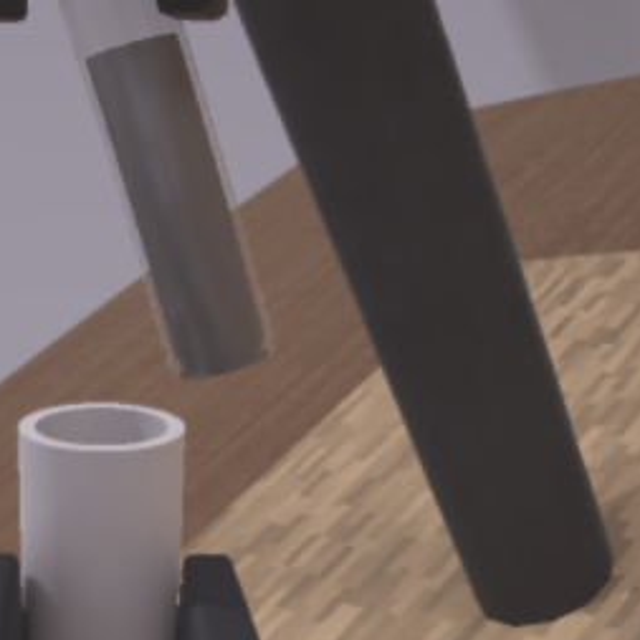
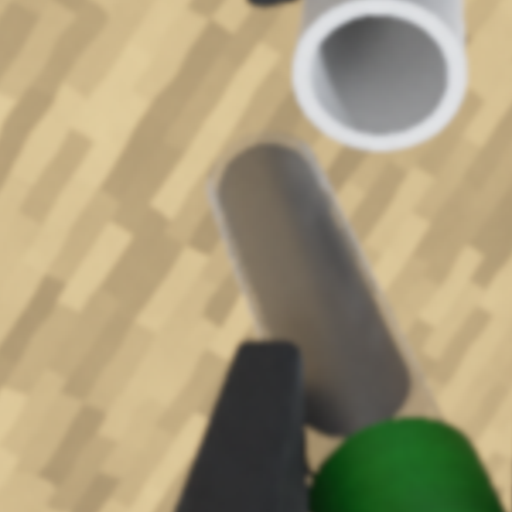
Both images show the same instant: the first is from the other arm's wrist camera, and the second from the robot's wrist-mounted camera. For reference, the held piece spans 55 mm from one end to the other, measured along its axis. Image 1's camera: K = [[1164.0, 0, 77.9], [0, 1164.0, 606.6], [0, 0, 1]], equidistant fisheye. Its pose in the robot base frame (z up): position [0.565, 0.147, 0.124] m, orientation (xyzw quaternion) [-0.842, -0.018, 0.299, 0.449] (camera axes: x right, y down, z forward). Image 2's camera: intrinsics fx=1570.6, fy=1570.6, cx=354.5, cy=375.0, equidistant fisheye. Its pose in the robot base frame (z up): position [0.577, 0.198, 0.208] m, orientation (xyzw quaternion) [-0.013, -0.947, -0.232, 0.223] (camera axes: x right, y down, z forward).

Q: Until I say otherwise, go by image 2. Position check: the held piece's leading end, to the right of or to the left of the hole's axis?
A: left

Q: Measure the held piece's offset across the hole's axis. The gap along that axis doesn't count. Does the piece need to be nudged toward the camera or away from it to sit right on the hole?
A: Toward it

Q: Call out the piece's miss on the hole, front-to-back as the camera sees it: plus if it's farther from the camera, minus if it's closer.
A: +8.8 mm

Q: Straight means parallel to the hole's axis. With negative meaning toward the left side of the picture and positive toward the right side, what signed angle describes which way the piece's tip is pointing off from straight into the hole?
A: -17°

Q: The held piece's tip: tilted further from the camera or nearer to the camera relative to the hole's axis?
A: further

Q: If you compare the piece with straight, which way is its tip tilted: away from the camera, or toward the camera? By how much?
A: Away from the camera, 2 degrees
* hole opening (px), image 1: (101,425)
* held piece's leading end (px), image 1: (224,363)
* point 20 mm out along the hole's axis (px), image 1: (102,204)
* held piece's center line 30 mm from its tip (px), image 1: (133,54)
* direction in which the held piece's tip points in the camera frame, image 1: [0.29, 0.89, 0.35]
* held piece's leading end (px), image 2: (261,177)
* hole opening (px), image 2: (379,76)
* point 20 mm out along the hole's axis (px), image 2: (372,199)
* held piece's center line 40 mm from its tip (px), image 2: (389,476)
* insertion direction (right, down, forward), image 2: [0.04, -0.63, 0.78]
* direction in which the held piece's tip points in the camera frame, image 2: [-0.26, -0.60, 0.76]
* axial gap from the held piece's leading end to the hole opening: 4.6 mm
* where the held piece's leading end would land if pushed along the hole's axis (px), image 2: (266,150)
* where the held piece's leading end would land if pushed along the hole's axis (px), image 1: (222,410)

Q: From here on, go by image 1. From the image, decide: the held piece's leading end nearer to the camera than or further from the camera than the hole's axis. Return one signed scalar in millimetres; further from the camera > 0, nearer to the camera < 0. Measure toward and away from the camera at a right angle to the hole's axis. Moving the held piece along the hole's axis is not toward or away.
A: 6.0

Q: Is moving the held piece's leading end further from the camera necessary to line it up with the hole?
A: no
